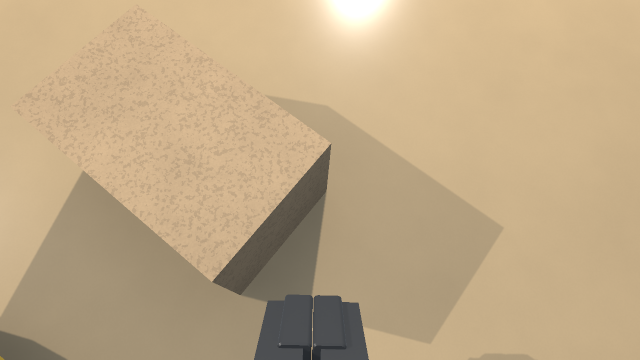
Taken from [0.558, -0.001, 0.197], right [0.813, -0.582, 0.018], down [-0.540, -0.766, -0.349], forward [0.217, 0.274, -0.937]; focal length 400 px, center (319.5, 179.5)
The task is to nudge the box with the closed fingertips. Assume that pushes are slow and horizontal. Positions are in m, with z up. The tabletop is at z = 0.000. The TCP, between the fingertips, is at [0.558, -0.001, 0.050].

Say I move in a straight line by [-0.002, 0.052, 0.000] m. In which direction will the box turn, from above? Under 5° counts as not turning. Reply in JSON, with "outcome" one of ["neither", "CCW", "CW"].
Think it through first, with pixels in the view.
The push goes from [312, 325] to [229, 209].
In the view, it goes mostly up.
The center of mass is at [190, 154]. Projected to the push's height, it's at [175, 133].
The push's line passes through the center of mass.
Pushing up, through the center of mass, slides it with almost no turn.
Answer: {"outcome": "neither"}
